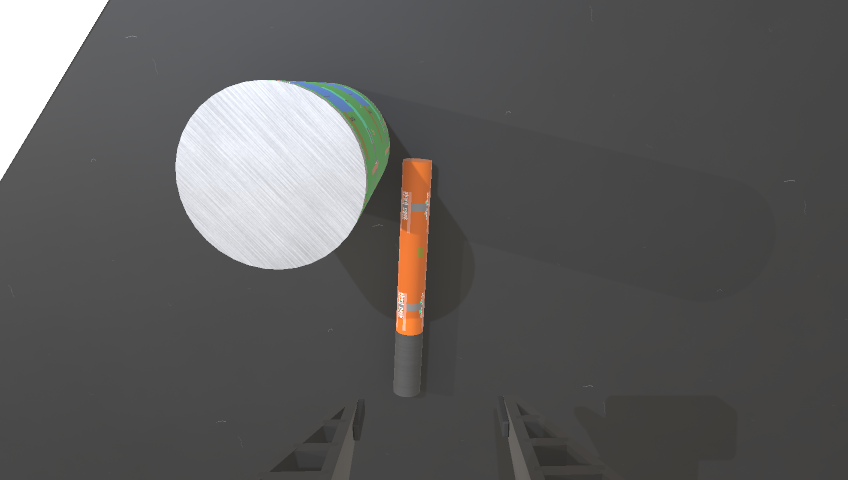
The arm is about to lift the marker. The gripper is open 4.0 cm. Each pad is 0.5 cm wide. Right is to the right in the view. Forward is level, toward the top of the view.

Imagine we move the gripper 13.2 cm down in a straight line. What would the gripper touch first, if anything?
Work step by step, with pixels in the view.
Path of the gripper's tip: (430, 404) to (430, 268)
Height above the table: 16.3 cm to 3.2 cm
Nothing is in the way.
Answer: Nothing
